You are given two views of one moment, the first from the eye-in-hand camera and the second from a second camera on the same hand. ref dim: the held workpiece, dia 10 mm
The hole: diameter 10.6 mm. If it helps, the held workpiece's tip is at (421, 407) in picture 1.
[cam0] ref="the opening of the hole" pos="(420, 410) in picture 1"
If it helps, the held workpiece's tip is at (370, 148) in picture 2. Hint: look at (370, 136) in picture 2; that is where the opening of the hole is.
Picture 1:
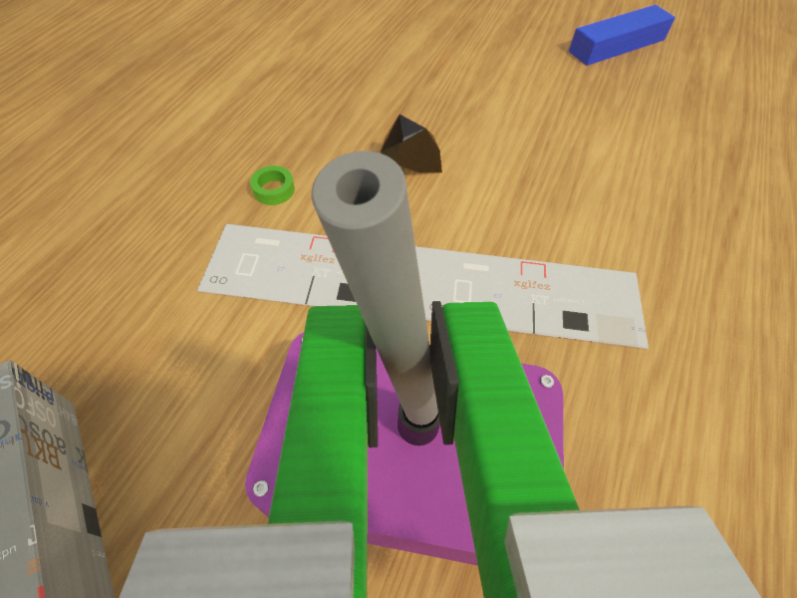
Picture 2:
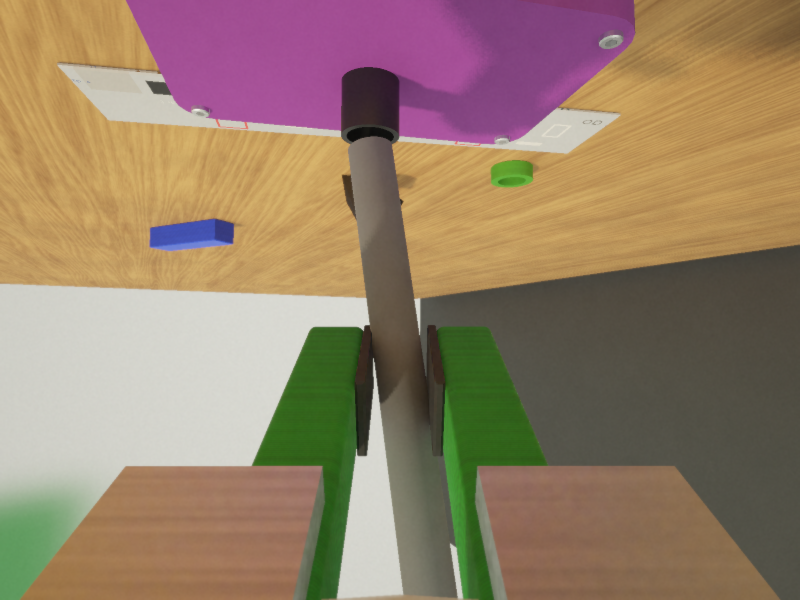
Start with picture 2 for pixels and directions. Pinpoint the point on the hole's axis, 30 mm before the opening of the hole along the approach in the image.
(369, 269)
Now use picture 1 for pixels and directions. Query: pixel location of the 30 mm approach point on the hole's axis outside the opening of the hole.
(428, 365)
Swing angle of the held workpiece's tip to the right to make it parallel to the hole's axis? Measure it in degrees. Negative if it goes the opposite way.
-5.8
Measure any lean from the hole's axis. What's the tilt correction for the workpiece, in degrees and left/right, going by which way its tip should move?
5.8° left
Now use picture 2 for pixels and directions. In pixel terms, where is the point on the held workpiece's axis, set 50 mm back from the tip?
(400, 372)
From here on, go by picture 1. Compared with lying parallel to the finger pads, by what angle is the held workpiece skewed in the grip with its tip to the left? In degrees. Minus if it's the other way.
-7.8
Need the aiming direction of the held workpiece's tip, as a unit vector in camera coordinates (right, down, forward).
[0.11, 0.42, 0.90]
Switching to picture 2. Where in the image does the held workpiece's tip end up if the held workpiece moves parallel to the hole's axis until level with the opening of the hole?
(370, 136)
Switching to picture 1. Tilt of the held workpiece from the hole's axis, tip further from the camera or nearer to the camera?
Further
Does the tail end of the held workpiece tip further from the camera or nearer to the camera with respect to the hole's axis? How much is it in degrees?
Nearer, 9.3°
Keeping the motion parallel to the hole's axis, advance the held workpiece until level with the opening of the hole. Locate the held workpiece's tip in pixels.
(420, 410)
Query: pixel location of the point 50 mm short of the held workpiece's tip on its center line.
(404, 349)
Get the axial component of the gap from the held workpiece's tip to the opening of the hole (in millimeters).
2.8 mm
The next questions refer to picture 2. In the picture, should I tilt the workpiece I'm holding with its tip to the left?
No
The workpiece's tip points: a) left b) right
a
